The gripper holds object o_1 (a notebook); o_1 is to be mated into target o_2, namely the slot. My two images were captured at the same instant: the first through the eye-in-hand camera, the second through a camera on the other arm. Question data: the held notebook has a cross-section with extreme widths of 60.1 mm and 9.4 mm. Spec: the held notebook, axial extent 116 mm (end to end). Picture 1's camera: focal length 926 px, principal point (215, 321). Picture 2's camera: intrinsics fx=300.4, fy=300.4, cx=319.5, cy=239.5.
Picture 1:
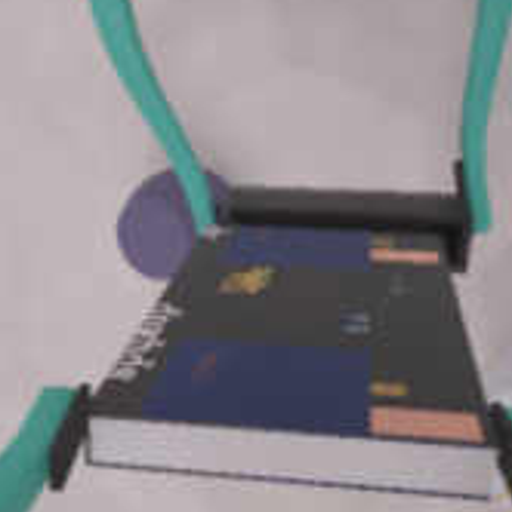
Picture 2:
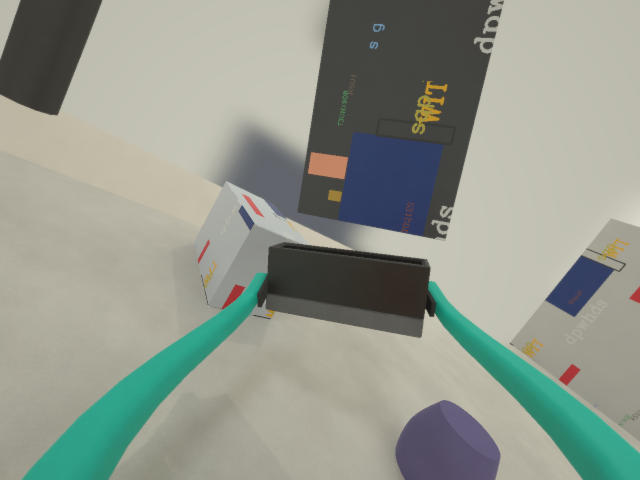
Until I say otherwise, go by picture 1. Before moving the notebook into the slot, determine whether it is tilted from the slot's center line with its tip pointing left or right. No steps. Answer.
Right
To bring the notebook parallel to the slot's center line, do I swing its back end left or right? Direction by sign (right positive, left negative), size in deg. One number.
+5
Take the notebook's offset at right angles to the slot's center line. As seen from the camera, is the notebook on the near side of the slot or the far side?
near
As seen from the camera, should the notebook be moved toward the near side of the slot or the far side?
far
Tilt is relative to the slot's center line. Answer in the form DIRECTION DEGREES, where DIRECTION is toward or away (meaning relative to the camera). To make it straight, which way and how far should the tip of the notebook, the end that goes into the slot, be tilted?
toward 2
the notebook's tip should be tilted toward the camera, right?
yes
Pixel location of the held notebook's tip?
(321, 247)
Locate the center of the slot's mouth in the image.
(347, 240)
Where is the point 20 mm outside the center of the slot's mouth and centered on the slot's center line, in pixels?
(353, 261)
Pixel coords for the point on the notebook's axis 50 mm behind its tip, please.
(310, 309)
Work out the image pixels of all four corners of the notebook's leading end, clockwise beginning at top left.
(208, 224), (440, 235), (437, 270), (208, 258)
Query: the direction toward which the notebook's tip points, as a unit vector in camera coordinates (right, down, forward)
[0.15, -0.34, 0.93]
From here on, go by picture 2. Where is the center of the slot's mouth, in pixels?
(347, 252)
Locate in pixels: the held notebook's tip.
(368, 225)
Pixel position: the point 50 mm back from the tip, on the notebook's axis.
(393, 99)
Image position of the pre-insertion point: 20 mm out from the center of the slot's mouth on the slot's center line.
(351, 206)
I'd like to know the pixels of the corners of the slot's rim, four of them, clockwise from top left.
(276, 246), (286, 243), (421, 259), (423, 264)
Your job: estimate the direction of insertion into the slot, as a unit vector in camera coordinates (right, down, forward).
[-0.07, 0.99, 0.14]
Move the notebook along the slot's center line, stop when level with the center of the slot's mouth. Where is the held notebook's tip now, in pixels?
(365, 255)
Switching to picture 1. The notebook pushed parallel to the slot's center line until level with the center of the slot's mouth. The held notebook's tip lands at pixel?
(319, 234)
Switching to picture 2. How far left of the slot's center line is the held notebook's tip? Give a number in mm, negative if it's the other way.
-8
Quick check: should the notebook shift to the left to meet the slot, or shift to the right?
It should shift to the left.
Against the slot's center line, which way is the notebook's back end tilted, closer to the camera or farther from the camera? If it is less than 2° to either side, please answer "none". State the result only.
none
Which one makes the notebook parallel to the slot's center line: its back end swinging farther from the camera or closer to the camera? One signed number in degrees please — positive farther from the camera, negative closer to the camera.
+1
